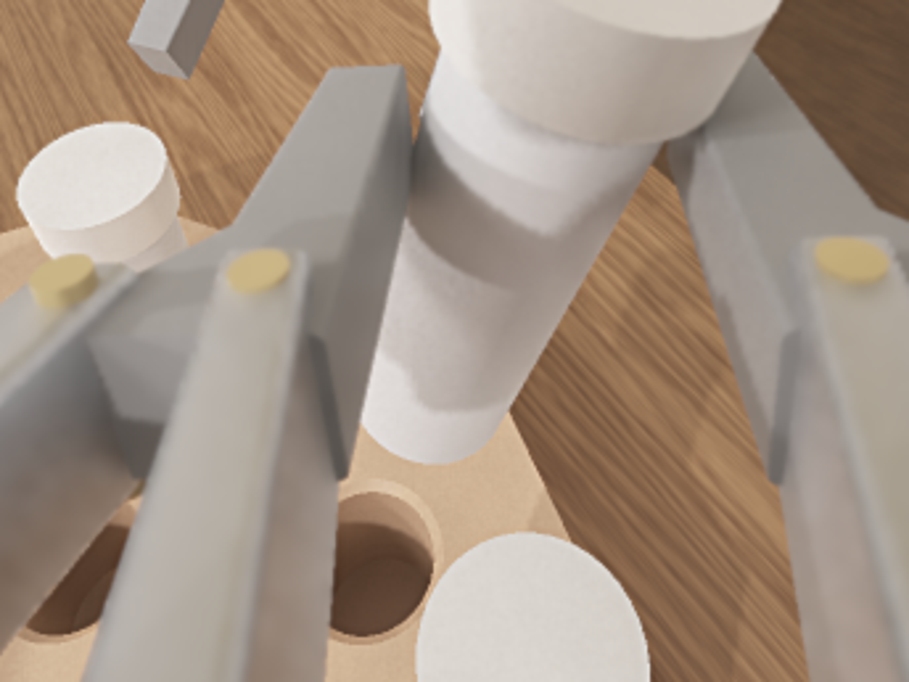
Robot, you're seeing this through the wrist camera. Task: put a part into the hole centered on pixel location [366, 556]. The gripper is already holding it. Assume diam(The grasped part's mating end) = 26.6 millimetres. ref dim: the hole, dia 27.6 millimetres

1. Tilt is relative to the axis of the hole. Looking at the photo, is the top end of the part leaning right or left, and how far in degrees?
Right, 14°

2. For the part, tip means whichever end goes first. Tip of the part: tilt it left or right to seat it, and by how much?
Right by 14°

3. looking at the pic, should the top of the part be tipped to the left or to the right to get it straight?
left

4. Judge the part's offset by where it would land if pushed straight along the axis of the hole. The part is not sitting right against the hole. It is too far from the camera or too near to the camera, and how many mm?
Too far from the camera, by 3 mm.

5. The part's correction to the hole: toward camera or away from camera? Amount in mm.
Toward camera, 3 mm.

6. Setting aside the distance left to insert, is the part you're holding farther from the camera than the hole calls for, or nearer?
Farther

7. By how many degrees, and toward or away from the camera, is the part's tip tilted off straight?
5 degrees, away from the camera.

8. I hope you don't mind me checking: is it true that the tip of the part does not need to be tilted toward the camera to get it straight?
No

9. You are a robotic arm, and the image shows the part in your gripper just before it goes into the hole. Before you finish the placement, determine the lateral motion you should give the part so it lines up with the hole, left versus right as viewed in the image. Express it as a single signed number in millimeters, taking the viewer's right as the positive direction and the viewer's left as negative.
-16 mm

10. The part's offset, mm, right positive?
16 mm
